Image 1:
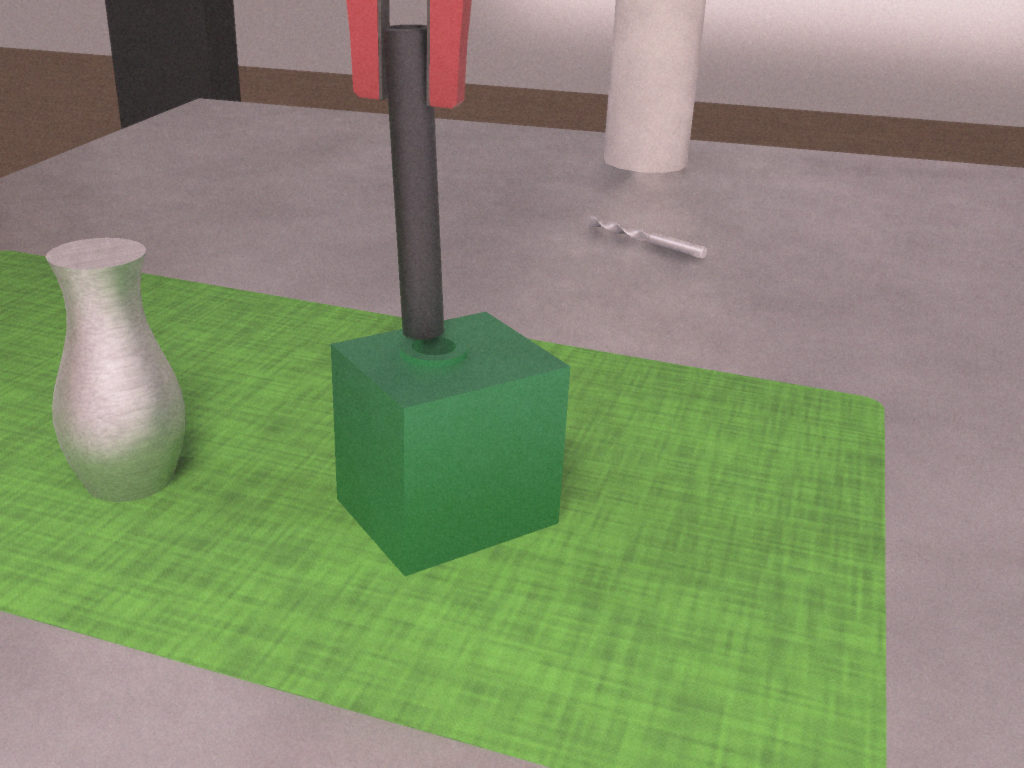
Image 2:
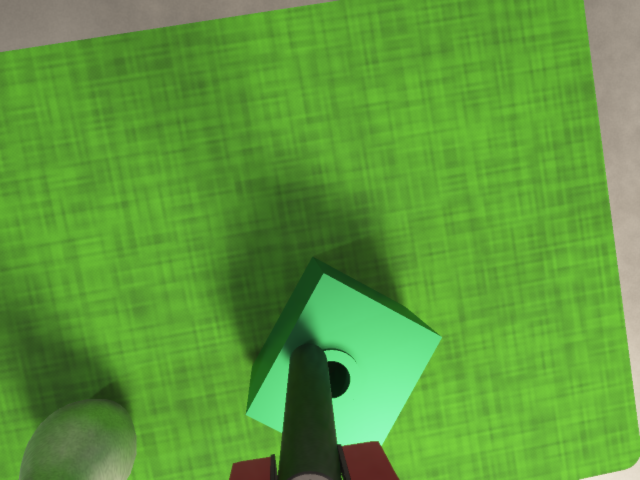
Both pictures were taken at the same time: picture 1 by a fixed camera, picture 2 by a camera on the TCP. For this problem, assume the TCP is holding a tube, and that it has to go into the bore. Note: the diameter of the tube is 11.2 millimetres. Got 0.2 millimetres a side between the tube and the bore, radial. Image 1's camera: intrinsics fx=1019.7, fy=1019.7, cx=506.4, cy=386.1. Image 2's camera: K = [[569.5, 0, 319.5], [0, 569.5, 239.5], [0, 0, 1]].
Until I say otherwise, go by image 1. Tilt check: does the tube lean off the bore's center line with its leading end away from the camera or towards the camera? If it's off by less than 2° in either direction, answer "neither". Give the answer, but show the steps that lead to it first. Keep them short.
Leading end at (423, 331)
50 mm back along its center line: (413, 143)
If it were straight, that would be at (424, 144)
The difference has a component of 1.2 px away from the camera
At about 0.97 px/mm, that's 1.2 / 0.97 = 1.2 mm
Its rear end leans asin(1.2 / 50) = 1° that way, so its leading end points towards the camera
So: neither
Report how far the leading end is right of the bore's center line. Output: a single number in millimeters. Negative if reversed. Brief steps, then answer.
Leading end at (423, 331), bore at (434, 345)
Gap along the axis ≈ 0.5 mm
Pushed straight in, it lands at (423, 332)
Its miss has a component of 10.7 px left
Scale that way ≈ 3.8 px/mm
Offset = 10.7 / 3.8 = 2.8 mm
So: -2.8
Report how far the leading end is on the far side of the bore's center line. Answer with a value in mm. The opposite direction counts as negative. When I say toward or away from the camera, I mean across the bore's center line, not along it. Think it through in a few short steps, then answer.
Image 1: leading end at (423, 331), bore at (434, 345)
Image 2: leading end at (308, 362), bore at (331, 379)
Let g be the gap along the axis, d the offset away from image 1's camera, and s the offset to the right in image 1
s ≈ -2.8 mm
In image 1 it looks 3.9 mm out along the axis: 0.91 g + 0.41 d = 3.9
In image 2 it looks -6.8 mm out along the axis: 0.32 g - 0.91 d - 0.24 s = -6.8
Solving: g = 0.5 mm, d = 8.4 mm
So: 8.4
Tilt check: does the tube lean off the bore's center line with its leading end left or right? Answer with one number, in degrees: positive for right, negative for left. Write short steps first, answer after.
Leading end at (423, 331)
50 mm back along its center line: (413, 143)
If it were straight, that would be at (424, 144)
The difference has a component of 10.9 px left
At about 4.09 px/mm, that's 10.9 / 4.09 = 2.7 mm
Its rear end leans asin(2.7 / 50) = 3° that way, so its leading end points right
So: 3
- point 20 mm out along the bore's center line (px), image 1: (434, 273)
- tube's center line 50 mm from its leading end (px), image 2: (309, 433)
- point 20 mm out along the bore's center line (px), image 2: (339, 404)
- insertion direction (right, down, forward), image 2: [-0.08, -0.07, 0.99]
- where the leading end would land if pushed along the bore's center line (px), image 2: (308, 361)
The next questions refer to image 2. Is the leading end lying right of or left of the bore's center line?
left
